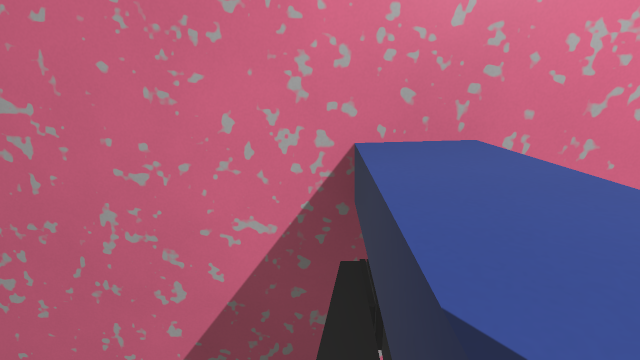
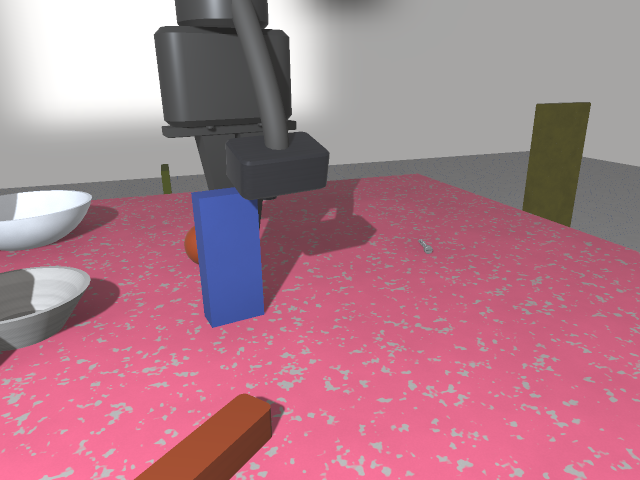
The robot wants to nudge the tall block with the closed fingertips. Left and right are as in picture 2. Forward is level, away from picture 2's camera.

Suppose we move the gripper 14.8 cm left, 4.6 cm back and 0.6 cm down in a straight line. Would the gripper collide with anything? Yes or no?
Yes
